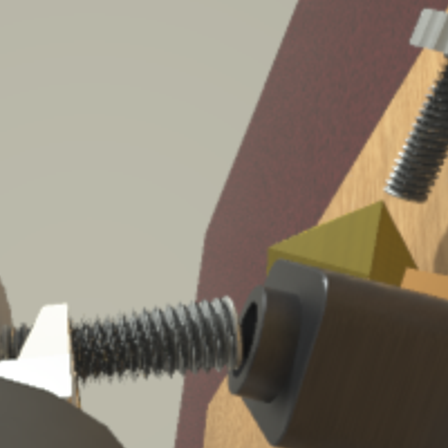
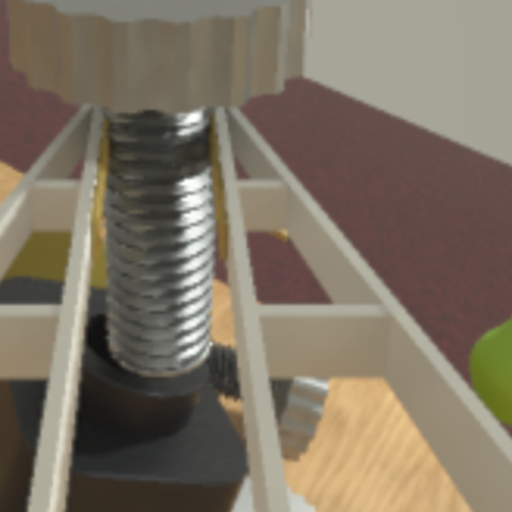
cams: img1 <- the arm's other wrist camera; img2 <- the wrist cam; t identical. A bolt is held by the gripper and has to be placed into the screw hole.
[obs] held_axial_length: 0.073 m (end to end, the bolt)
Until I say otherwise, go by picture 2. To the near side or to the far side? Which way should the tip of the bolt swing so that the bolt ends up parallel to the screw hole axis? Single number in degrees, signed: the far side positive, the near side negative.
-13
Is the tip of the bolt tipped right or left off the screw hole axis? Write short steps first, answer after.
Tip at (159, 344)
50 mm back along its center line: (159, 104)
If it were straight, that would be at (249, 102)
The difference has a component of 81.4 px left
At about 5.81 px/mm, that's 81.4 / 5.81 = 14.0 mm
Its tail end leans asin(14.0 / 50) = 16° that way, so its tip points right
Final answer: right
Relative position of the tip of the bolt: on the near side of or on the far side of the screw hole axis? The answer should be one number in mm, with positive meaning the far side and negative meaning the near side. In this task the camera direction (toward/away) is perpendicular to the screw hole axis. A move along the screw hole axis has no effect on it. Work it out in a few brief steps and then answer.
Picture 2: tip at (159, 344), screw hole at (134, 344)
Picture 1: tip at (233, 332), screw hole at (244, 339)
Let g be the gap along the axis, d the offset away from picture 2's camera, and s the offset to the right in picture 2
s ≈ 4.6 mm
In picture 2 it looks 1.8 mm out along the axis: 0.87 g + 0.49 d - 0.01 s = 1.8
In picture 1 it looks -1.1 mm across the axis (down is positive): -0.58 d - 0.82 s = -1.1
Solving: g = 4.7 mm, d = -4.6 mm
Final answer: -4.6
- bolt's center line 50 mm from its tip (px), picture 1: (44, 356)
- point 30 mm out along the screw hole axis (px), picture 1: (137, 313)
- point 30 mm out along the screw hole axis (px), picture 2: (183, 208)
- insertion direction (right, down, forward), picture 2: [-0.32, 0.92, 0.24]
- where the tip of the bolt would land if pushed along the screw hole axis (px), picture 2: (152, 364)
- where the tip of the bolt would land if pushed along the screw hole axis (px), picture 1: (250, 336)
